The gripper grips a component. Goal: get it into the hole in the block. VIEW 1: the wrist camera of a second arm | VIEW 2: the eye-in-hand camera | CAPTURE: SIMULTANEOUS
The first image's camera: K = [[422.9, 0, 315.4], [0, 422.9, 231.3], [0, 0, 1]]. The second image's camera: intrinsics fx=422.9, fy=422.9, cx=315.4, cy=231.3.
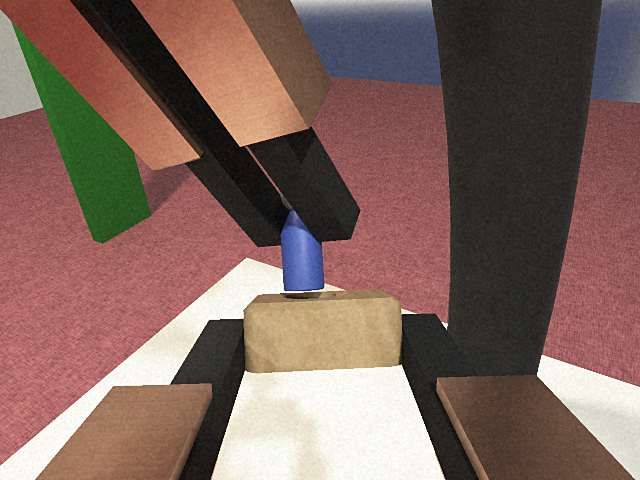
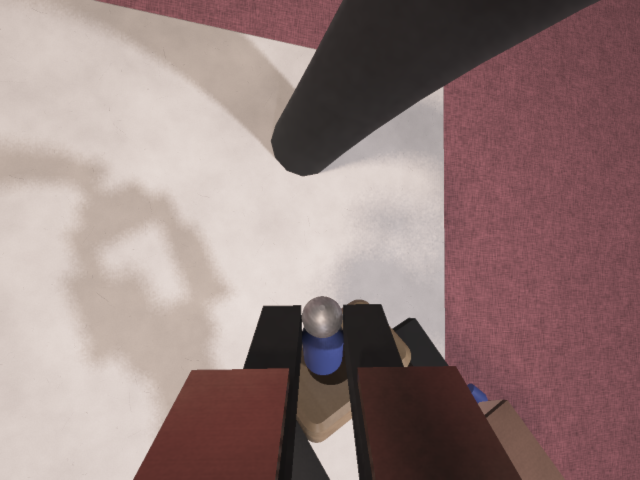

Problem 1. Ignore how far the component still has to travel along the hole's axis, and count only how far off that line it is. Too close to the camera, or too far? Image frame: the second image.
Too far.
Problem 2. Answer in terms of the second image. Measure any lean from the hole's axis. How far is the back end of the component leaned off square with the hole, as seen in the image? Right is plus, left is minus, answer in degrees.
-2°
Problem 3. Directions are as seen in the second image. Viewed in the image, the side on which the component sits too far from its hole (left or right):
Left
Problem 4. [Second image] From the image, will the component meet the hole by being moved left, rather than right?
No
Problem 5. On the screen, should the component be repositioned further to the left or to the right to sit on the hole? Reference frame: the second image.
It should be repositioned further to the right.
